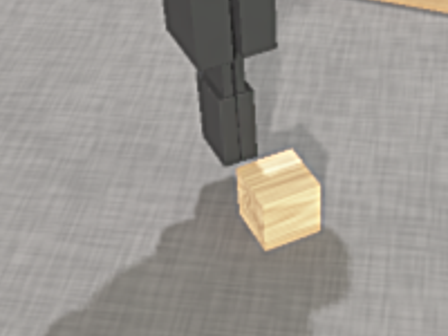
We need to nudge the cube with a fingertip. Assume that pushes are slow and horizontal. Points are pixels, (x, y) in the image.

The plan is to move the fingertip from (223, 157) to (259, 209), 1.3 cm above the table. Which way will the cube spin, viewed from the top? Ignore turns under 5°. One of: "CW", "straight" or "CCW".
CCW
